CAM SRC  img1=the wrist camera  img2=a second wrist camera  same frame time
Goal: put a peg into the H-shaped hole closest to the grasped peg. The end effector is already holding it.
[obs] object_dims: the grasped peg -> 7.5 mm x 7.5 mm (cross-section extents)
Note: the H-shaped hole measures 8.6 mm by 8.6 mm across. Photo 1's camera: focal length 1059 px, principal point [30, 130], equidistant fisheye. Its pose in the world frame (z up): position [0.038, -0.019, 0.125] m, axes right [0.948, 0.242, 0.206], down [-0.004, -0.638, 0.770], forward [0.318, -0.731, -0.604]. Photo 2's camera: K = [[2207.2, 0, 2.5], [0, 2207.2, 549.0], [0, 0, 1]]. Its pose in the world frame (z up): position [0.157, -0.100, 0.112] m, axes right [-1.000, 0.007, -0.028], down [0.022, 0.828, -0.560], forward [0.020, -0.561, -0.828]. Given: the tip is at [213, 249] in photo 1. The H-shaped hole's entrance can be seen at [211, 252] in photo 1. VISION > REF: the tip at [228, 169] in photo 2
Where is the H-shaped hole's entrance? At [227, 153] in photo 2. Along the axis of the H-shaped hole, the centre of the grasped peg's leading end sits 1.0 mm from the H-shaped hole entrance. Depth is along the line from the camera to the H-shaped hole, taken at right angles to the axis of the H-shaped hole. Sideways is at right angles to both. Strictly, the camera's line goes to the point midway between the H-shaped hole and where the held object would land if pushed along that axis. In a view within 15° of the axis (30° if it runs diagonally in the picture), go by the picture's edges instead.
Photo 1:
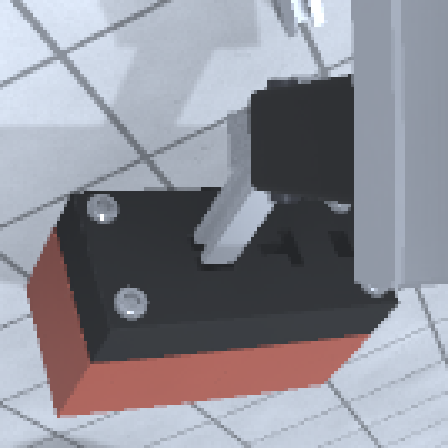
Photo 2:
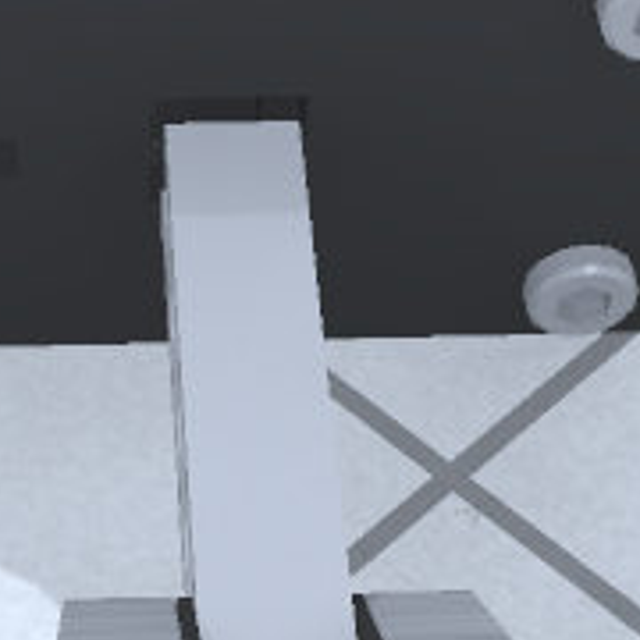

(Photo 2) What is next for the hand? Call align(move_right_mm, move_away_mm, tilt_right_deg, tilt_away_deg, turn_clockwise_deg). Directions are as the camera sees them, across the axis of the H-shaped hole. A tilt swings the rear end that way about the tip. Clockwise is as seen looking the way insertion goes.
align(0.0, -0.2, 0, 0, 0)
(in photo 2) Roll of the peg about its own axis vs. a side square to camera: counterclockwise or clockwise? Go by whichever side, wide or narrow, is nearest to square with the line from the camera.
Clockwise
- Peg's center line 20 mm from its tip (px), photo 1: [250, 193]
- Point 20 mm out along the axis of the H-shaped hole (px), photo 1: [248, 197]
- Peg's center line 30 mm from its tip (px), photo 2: [265, 605]
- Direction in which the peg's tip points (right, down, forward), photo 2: [-0.01, -0.83, 0.56]
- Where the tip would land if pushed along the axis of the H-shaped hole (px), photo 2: [227, 156]
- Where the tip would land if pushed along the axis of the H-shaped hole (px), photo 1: [211, 251]
